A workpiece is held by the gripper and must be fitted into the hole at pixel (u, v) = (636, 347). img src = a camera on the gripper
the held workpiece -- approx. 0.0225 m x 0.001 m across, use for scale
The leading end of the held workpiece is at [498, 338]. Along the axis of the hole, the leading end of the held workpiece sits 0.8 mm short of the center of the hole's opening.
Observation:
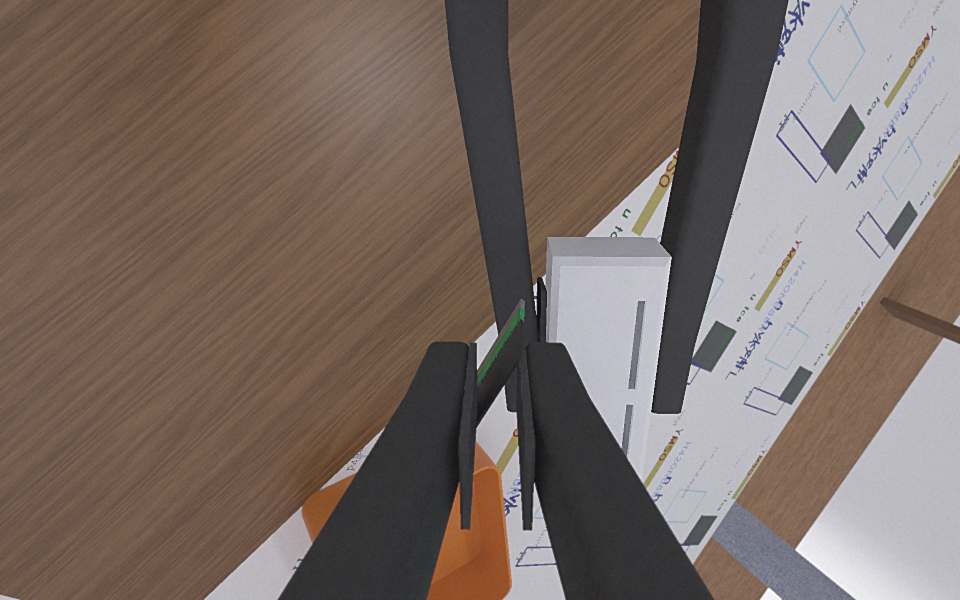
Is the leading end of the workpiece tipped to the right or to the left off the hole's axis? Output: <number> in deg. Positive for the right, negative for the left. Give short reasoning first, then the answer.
Leading end at [498, 338]
20 mm back along its center line: [492, 386]
If it were straight, that would be at [499, 386]
The difference has a component of 5.9 px to the left
At about 5.03 px/mm, that's 5.9 / 5.03 = 1.2 mm
Its rear end leans asin(1.2 / 20) = 3° that way, so its leading end points to the right
Answer: 3
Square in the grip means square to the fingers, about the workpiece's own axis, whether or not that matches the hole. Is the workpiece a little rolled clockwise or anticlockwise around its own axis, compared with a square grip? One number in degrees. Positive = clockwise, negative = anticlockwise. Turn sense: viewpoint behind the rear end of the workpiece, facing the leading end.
28
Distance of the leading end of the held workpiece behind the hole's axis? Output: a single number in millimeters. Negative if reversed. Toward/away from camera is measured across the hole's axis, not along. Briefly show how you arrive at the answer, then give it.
Leading end at [498, 338], hole at [636, 347]
Gap along the axis ≈ 0.8 mm
Pushed straight in, it lands at [498, 336]
Its miss has a component of 40.3 px toward the viewer
Scale that way ≈ 3.81 px/mm
Offset = 40.3 / 3.81 = 10.6 mm
Answer: -10.6
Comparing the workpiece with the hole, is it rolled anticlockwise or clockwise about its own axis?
Clockwise
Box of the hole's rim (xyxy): [628, 301, 645, 389]
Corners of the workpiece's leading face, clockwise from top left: [520, 298], [524, 300], [478, 375], [474, 373]
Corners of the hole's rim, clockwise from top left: [638, 301], [645, 301], [635, 389], [628, 389]
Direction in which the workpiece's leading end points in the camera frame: [0.09, -0.39, 0.92]
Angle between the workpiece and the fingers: 4°
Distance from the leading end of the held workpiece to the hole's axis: 32.0 mm
